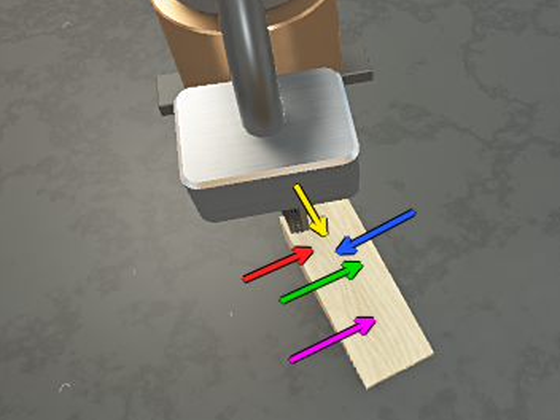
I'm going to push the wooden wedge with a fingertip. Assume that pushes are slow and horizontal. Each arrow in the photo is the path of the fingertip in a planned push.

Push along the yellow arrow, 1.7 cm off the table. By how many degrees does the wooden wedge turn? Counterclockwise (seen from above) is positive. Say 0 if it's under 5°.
0
